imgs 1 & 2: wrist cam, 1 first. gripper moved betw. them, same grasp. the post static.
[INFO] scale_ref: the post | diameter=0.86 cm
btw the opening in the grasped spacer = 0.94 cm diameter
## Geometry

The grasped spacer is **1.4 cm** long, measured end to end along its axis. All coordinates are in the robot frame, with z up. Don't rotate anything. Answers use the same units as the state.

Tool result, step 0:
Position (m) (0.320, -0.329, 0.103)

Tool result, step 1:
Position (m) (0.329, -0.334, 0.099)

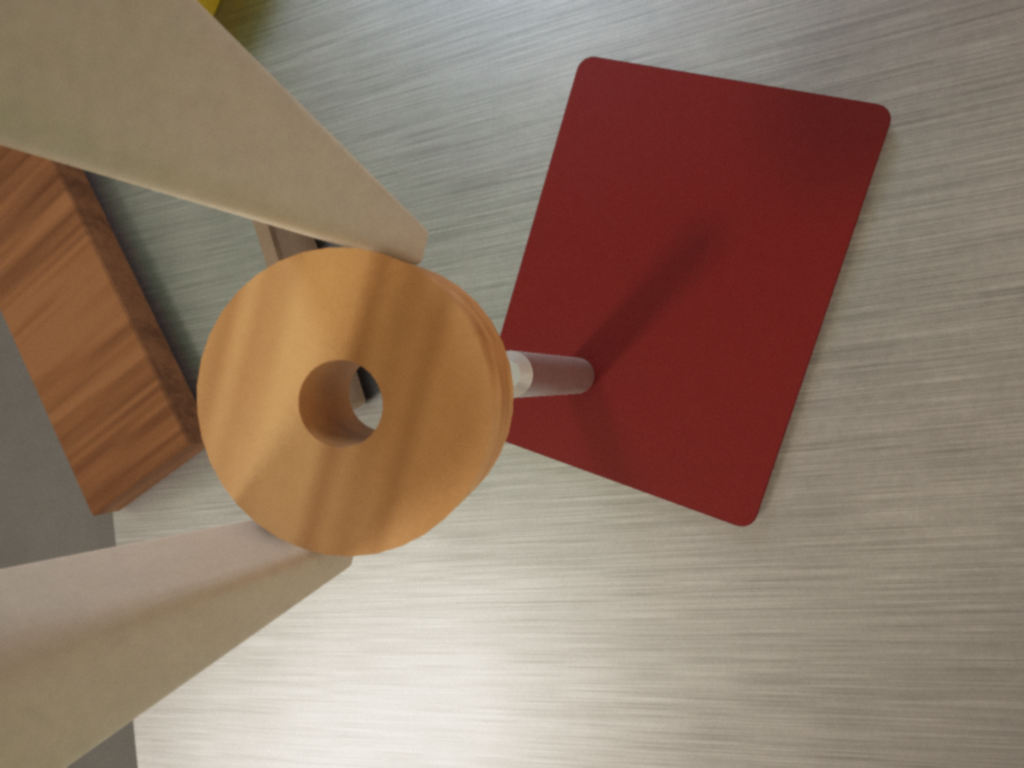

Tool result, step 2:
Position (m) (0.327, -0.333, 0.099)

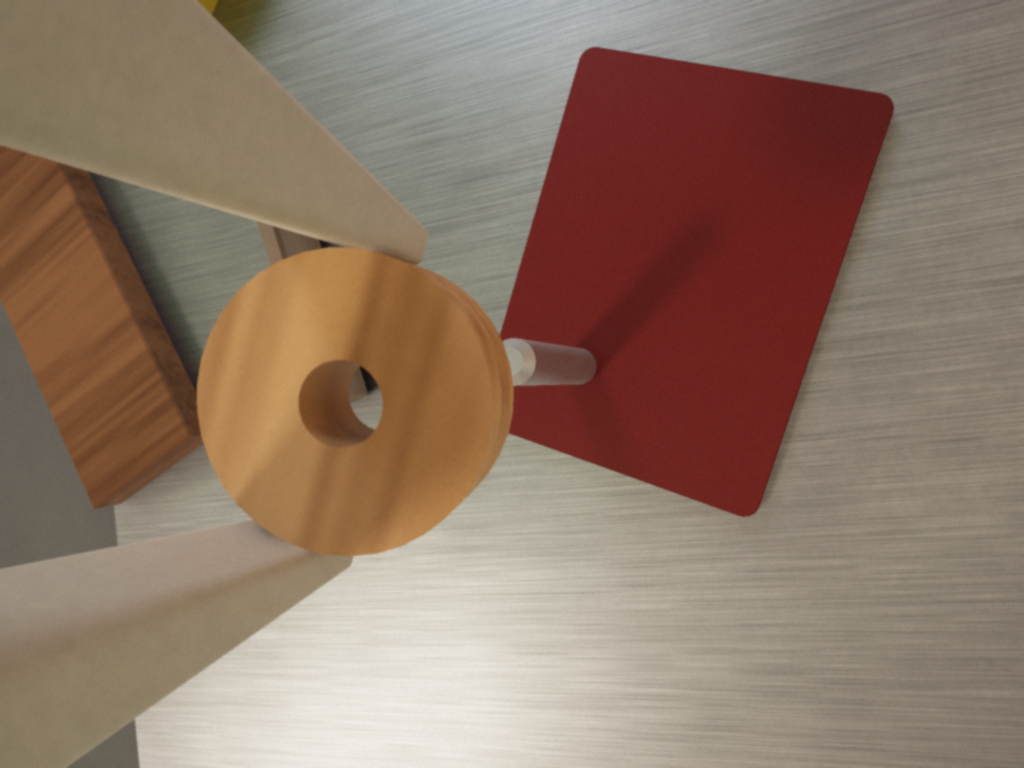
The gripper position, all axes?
(0.327, -0.333, 0.099)
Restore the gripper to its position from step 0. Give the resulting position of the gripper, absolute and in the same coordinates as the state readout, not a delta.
(0.320, -0.329, 0.103)
